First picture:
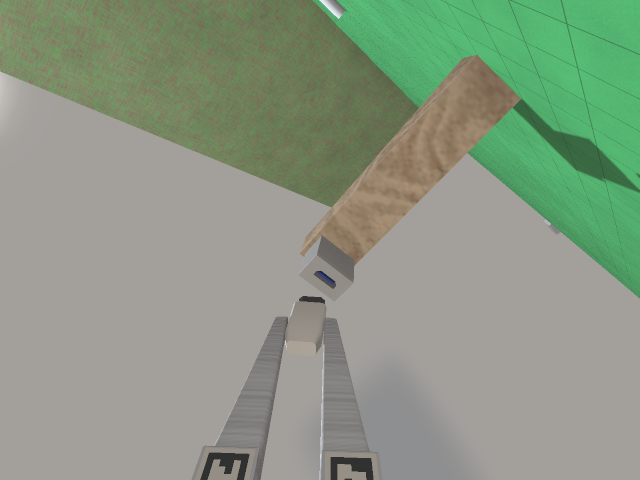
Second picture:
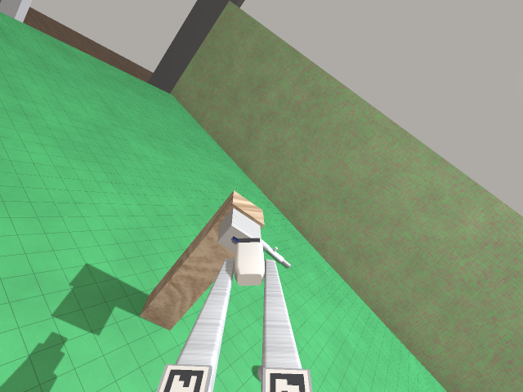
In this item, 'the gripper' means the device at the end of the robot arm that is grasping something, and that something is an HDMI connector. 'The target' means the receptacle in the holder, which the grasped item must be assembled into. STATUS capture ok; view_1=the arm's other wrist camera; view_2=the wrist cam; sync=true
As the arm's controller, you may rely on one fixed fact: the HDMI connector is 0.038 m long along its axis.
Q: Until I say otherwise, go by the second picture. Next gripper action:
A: Turn the HDMI connector 38° clockwise, as seen from its tail end. Move the HDMI connector 6 mm left and 8 mm away from the camera. Then guide it straight in.
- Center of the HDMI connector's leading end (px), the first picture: (312, 299)
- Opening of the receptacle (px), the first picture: (325, 279)
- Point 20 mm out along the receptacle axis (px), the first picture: (322, 299)
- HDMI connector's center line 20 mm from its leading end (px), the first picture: (307, 322)
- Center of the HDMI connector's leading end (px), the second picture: (249, 240)
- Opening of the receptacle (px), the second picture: (239, 243)
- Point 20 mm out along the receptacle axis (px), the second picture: (239, 261)
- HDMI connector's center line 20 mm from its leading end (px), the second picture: (249, 259)
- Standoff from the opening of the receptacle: 9 mm
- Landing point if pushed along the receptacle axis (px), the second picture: (248, 233)
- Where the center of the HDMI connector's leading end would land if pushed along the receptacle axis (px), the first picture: (314, 290)
